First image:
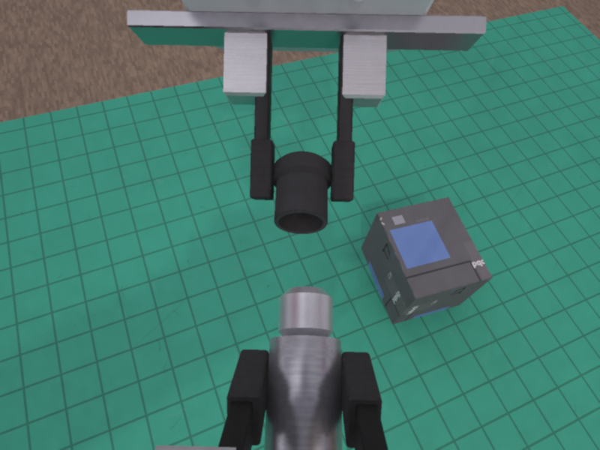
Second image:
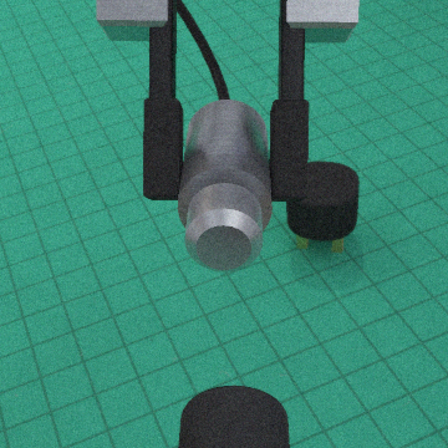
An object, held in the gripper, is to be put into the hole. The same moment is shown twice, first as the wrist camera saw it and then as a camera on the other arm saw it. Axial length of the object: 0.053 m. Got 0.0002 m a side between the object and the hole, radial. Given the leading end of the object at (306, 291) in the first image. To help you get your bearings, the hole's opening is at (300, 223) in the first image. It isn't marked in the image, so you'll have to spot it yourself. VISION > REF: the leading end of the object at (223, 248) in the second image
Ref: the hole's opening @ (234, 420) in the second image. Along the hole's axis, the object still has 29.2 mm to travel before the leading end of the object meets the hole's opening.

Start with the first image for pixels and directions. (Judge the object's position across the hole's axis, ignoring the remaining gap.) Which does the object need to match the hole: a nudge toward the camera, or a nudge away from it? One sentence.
It needs a nudge away from the camera.

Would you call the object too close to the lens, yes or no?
Yes

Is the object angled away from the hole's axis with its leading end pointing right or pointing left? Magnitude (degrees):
0°
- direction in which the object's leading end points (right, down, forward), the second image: [-0.01, 0.59, -0.80]

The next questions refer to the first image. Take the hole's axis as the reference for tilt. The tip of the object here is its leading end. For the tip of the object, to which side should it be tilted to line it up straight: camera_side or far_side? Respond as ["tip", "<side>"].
["tip", "far_side"]
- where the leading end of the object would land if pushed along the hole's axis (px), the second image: (219, 361)
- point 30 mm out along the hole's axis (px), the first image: (298, 307)
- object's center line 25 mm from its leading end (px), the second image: (225, 181)
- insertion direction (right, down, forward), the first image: [0.03, -0.90, 0.43]
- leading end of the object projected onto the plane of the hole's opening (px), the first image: (308, 202)
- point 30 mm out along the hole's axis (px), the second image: (236, 302)
